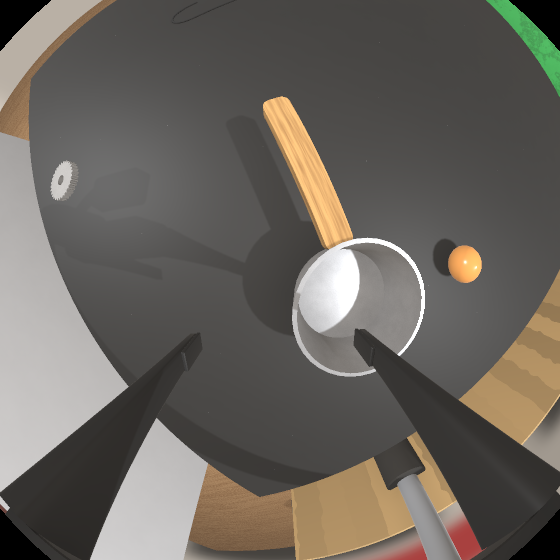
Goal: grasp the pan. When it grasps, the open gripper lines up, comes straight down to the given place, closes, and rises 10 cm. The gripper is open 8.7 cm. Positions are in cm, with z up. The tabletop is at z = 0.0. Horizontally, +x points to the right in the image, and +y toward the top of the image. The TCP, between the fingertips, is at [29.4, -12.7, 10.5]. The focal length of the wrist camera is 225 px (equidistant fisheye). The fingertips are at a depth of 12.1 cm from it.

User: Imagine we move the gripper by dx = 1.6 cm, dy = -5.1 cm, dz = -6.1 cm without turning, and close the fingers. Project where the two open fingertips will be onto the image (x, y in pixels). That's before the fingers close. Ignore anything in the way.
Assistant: [246, 364] and [342, 359]

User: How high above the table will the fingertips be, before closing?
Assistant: 4.4 cm

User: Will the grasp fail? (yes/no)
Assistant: yes

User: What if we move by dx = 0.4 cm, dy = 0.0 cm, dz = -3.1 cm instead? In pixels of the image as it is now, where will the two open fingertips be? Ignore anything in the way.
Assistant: [219, 322] and [344, 318]

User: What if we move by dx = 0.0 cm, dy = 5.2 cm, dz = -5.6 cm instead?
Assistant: [219, 246] and [333, 243]

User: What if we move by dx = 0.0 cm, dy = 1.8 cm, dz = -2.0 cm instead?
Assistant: [208, 302] and [346, 298]

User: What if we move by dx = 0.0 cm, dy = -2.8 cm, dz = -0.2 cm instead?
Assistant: [208, 379] and [347, 376]

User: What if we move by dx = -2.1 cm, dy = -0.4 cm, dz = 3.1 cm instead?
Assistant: [146, 370] and [330, 374]

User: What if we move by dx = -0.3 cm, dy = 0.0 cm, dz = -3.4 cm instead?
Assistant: [211, 321] and [334, 318]

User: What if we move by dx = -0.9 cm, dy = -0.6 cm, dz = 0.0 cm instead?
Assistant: [188, 349] and [337, 347]

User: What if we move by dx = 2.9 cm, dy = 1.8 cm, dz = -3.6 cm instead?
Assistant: [256, 295] and [376, 291]
